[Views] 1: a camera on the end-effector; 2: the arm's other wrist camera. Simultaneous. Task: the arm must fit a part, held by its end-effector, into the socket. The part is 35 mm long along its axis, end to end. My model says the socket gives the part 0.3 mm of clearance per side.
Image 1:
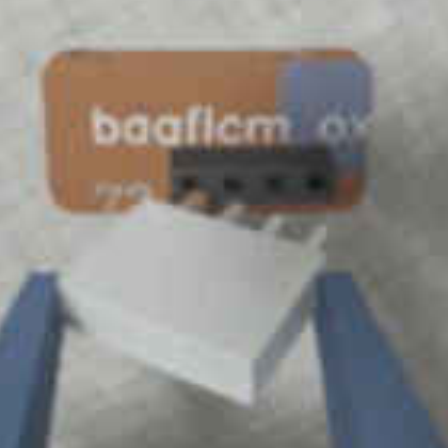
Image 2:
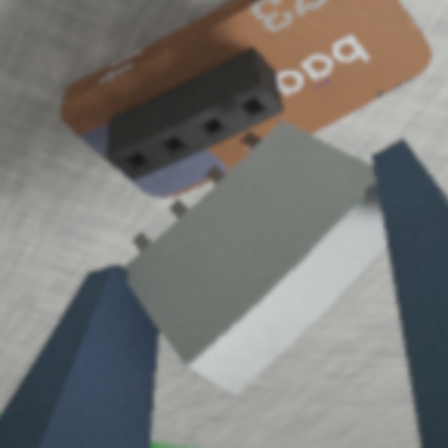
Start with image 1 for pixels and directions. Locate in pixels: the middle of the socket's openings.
(254, 185)
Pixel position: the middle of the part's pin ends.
(260, 215)
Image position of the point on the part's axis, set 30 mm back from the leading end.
(165, 321)
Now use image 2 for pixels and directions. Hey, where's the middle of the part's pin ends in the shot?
(196, 190)
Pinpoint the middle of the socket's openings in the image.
(193, 137)
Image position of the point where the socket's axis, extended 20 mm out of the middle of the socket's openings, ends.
(198, 226)
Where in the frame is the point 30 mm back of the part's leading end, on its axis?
(289, 271)
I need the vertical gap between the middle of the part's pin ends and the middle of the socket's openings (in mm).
13 mm
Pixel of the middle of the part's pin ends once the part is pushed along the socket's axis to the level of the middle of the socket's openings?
(193, 136)
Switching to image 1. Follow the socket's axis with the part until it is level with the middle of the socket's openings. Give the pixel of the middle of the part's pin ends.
(253, 185)
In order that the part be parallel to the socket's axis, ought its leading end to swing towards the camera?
No
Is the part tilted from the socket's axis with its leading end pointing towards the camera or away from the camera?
Towards
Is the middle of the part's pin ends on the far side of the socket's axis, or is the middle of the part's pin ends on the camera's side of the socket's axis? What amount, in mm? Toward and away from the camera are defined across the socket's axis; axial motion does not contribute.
0 mm
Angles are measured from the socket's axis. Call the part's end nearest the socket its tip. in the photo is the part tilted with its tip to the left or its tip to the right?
right
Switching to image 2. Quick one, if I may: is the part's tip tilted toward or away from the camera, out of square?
Away
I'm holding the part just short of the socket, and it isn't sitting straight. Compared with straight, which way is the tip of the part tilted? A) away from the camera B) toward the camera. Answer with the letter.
A
